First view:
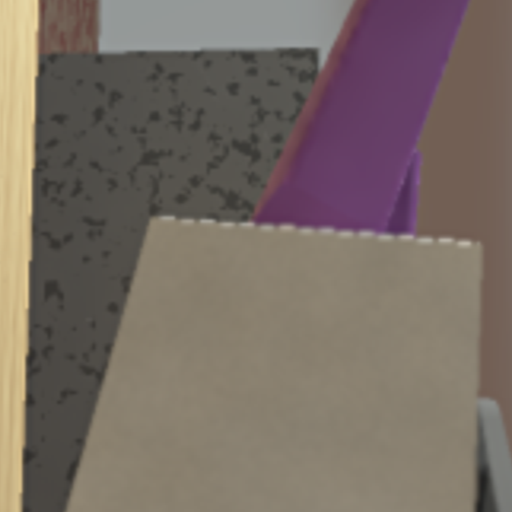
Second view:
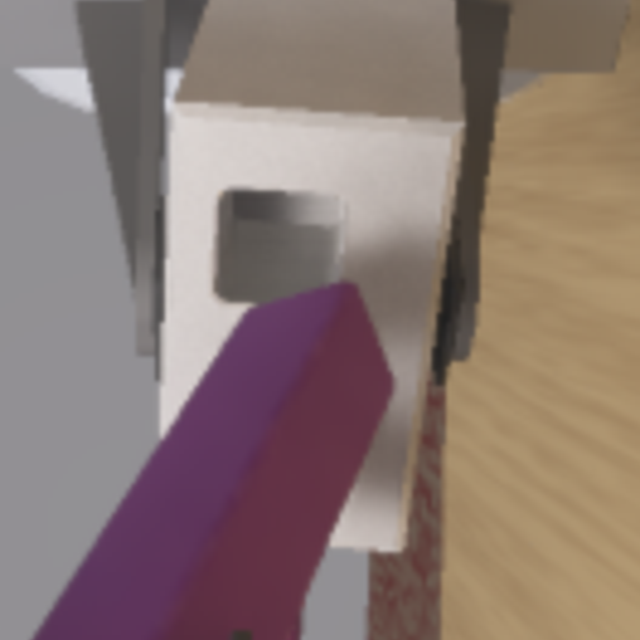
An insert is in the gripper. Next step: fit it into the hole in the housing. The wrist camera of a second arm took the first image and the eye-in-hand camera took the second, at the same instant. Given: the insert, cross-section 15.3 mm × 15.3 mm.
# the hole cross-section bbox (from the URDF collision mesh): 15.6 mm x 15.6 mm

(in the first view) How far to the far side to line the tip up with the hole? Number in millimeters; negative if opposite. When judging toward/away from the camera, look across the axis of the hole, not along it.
-5
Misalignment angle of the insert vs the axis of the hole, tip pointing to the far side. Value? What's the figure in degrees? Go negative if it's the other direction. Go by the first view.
+1
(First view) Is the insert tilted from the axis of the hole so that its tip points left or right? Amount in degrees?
left, 11 degrees
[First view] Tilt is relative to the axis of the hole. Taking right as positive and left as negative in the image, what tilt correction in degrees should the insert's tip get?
11°
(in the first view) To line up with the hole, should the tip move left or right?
right
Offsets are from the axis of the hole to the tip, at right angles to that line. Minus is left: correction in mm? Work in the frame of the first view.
6 mm
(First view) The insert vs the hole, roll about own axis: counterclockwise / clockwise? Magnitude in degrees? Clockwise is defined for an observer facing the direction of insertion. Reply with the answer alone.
counterclockwise, 27 degrees
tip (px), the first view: (310, 238)
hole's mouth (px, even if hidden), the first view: (345, 323)
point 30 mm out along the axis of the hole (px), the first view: (367, 148)
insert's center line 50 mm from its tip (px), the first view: (404, 13)
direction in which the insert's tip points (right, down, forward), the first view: [-0.32, 0.76, -0.57]
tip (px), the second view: (318, 352)
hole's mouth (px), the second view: (277, 251)
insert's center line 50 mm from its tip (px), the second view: (193, 584)
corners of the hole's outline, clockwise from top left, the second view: (219, 187), (345, 197), (333, 312), (212, 302)
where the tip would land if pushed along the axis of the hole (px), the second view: (324, 290)
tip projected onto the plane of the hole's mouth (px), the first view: (293, 341)
